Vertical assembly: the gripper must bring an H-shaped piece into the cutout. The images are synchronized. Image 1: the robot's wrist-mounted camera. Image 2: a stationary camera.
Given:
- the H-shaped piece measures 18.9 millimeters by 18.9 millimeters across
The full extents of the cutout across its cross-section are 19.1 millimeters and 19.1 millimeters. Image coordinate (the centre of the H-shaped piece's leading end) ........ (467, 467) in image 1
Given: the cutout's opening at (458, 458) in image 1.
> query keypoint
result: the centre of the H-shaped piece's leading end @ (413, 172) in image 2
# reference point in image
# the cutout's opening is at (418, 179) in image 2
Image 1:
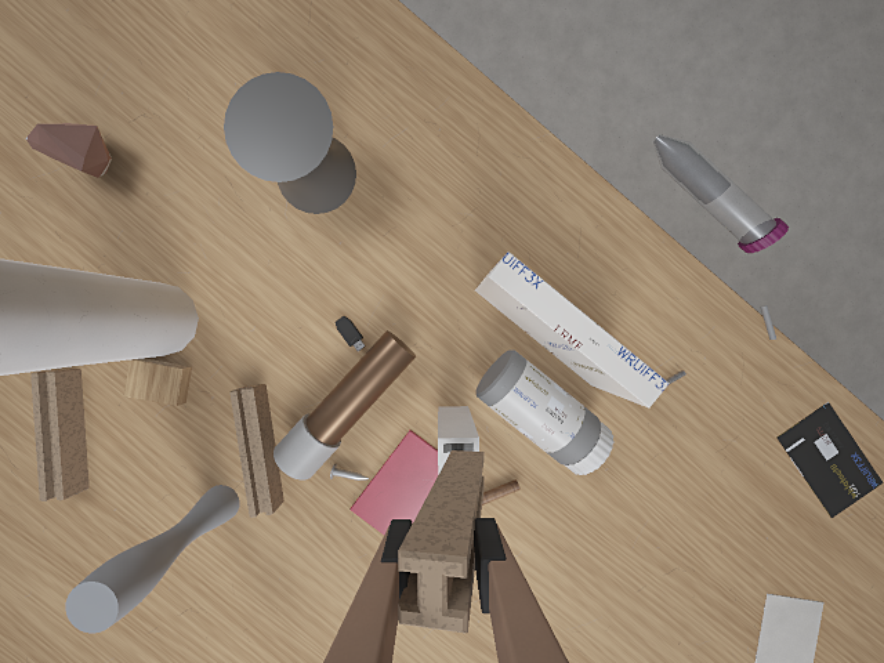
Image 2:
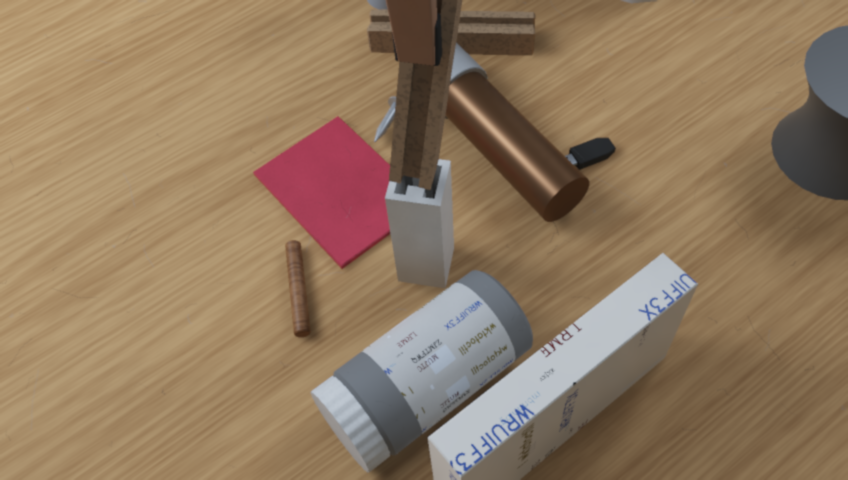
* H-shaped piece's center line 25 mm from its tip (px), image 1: (463, 483)
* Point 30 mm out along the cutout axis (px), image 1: (462, 482)
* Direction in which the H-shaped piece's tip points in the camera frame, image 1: [0.17, 0.09, 0.98]
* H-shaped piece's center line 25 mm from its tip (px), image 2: (418, 131)
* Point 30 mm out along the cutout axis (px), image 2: (414, 138)
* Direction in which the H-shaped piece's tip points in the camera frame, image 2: [-0.09, 0.65, 0.75]
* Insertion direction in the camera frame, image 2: [0.05, 0.53, 0.84]
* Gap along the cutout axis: 11.2 mm
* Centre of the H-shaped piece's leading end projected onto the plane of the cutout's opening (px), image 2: (415, 187)
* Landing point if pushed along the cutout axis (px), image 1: (466, 459)
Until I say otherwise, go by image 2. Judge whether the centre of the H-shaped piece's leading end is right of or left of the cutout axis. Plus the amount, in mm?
Left, 1.7 mm
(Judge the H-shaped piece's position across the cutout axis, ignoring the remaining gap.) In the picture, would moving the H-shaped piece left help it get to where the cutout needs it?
No
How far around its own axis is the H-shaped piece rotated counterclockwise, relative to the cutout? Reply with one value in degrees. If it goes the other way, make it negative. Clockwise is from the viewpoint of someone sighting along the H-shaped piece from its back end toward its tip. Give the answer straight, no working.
-1
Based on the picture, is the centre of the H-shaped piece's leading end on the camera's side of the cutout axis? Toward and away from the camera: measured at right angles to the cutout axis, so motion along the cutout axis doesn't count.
Yes
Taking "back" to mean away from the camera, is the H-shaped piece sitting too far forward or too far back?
too far forward
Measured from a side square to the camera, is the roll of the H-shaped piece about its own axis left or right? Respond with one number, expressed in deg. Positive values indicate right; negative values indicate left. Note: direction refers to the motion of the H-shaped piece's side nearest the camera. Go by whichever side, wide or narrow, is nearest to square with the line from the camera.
-7
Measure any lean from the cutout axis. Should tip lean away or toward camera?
away
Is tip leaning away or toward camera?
toward
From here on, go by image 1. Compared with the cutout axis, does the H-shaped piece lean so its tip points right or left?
Right
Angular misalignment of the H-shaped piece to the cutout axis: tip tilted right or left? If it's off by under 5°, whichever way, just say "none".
Right
